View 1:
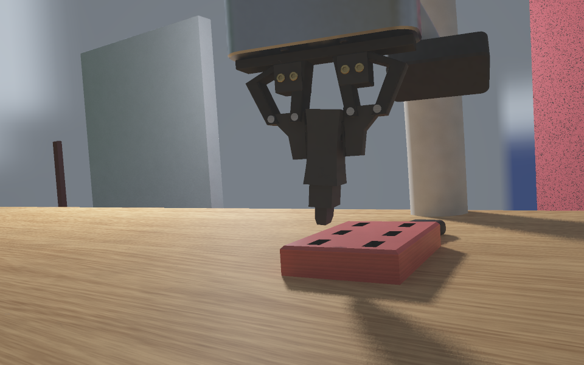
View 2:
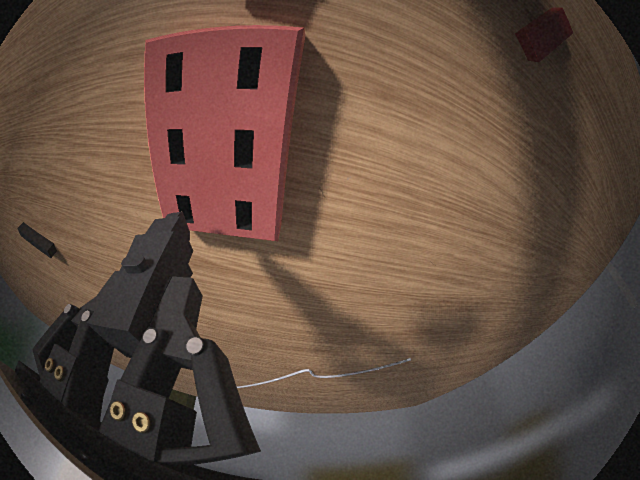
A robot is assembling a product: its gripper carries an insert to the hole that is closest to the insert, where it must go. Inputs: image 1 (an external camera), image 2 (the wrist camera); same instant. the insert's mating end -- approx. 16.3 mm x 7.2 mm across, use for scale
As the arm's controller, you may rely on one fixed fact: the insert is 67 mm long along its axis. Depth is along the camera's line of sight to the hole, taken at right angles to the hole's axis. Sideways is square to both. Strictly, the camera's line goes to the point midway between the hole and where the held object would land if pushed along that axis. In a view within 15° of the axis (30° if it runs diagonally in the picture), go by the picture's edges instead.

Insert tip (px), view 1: (324, 223)
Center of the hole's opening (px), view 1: (319, 242)
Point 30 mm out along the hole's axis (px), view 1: (316, 192)
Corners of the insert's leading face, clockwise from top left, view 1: (316, 224), (322, 221), (331, 222), (325, 225)
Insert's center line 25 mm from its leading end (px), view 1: (325, 182)
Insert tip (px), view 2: (181, 222)
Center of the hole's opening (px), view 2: (184, 209)
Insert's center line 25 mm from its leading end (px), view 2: (163, 256)
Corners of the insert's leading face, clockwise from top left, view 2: (173, 212), (182, 211), (189, 231), (181, 232)
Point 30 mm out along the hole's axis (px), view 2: (158, 245)
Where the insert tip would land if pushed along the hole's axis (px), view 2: (190, 209)
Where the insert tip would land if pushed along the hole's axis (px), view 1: (325, 242)
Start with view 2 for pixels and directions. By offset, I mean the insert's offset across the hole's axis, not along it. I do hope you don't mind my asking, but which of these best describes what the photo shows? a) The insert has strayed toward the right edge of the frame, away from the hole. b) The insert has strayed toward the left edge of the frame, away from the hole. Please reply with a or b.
a
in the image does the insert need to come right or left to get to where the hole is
left
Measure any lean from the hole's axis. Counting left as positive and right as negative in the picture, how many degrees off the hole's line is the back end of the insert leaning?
-3.9°
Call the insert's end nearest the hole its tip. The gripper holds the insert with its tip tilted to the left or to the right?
The tip is tilted to the left.
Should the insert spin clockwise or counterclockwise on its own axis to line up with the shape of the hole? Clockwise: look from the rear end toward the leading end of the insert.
Clockwise
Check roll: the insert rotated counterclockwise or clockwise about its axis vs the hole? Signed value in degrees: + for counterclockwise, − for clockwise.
8.9
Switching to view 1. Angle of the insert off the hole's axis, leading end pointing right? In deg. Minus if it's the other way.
-5.4
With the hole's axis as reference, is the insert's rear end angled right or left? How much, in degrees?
5.4° right
